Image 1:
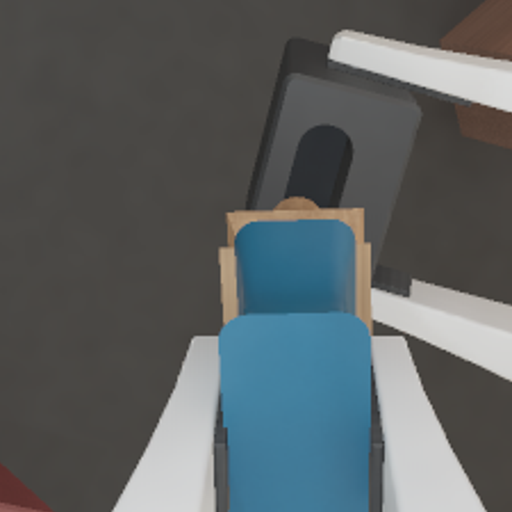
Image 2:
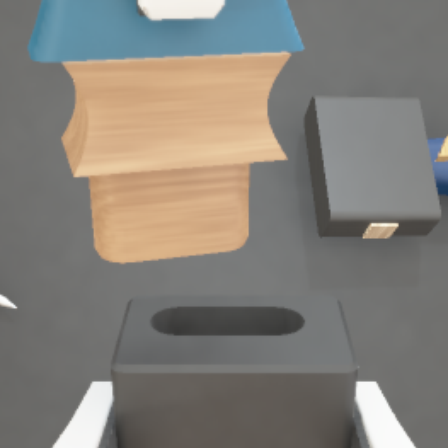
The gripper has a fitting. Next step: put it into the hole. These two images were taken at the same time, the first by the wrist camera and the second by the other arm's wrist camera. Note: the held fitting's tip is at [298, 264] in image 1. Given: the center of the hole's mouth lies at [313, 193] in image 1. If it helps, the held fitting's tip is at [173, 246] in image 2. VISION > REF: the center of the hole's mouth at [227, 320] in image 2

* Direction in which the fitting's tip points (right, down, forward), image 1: [0.00, -0.32, 0.95]
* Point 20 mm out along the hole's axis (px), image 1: [315, 228]
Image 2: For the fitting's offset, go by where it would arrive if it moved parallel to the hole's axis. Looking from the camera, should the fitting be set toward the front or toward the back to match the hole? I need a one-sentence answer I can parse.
It should be set toward the front.
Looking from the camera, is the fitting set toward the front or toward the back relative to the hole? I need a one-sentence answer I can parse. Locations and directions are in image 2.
It is set toward the back.
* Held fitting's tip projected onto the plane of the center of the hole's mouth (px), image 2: [176, 318]
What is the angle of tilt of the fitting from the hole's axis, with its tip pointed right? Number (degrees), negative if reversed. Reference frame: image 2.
0
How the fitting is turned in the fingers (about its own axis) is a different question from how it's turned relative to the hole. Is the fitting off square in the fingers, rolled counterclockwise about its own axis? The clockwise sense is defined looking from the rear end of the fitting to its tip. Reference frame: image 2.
Yes
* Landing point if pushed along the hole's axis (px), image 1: [298, 237]
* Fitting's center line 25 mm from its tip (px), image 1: [298, 321]
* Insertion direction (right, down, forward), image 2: [0.00, 0.90, 0.44]
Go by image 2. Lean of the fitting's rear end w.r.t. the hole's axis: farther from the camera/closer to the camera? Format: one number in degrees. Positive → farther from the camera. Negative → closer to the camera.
0
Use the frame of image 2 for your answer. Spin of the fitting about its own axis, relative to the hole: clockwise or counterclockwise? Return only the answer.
Counterclockwise
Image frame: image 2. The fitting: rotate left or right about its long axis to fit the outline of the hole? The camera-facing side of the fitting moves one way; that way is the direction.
Left
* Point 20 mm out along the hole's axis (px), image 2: [227, 221]
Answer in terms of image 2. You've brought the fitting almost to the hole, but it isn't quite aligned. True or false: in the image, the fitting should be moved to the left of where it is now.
False
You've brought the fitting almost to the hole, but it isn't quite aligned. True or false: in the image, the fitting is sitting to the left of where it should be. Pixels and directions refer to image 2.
True
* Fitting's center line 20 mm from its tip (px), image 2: [169, 137]
